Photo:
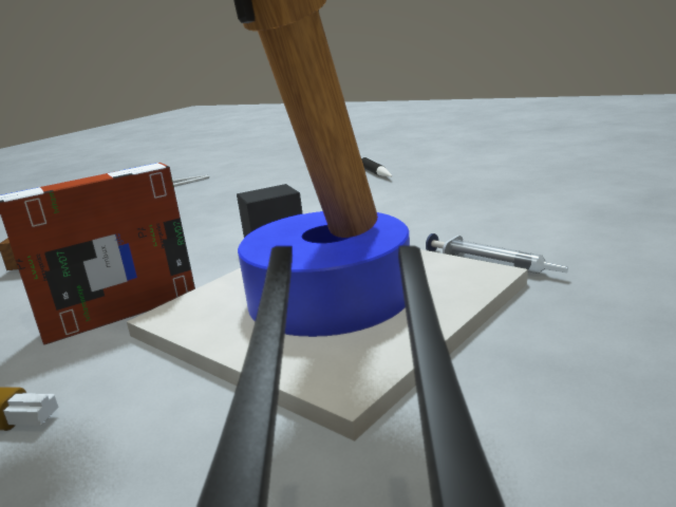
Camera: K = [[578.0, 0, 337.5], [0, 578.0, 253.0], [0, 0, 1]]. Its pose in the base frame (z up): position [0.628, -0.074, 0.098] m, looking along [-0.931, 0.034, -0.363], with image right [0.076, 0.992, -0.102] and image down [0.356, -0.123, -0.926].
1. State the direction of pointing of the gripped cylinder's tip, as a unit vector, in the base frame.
[-0.27, 0.20, -0.94]
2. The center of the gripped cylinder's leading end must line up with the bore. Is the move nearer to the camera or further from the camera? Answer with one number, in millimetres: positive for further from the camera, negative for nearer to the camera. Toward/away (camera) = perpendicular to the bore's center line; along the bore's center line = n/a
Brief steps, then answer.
Tip at (353, 221), bore at (329, 233)
Gap along the axis ≈ 4.6 mm
Pushed straight in, it lands at (354, 230)
Its miss has a component of 0.5 px further from the camera
Scale that way ≈ 0.65 px/mm
Offset = 0.5 / 0.65 = 0.8 mm
So: -0.8
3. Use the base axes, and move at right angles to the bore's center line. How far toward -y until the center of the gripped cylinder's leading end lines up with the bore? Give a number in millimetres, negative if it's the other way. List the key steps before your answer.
Move to the right ≈ -12.5 mm, along [0.05, 1.00, 0.00]
Move further from the camera ≈ -0.8 mm, along [-1.00, 0.05, 0.00]
y: -12.5 × 1.0 + -0.8 × 0.05 = -12.5 mm
So: +12.5
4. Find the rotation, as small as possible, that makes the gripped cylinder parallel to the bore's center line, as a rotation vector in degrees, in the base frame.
[-12, -16, 0]
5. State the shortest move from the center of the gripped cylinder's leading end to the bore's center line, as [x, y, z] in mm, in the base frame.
[0.2, -12.5, 0.0]
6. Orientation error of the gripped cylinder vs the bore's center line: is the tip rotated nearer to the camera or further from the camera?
Further
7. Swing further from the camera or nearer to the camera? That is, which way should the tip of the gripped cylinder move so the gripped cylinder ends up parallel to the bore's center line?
Nearer
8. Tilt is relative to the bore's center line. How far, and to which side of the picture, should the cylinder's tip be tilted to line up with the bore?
11° to the left
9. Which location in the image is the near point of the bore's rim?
(329, 242)
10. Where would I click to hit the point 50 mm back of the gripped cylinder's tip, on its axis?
(324, 133)
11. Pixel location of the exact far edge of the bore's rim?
(329, 224)
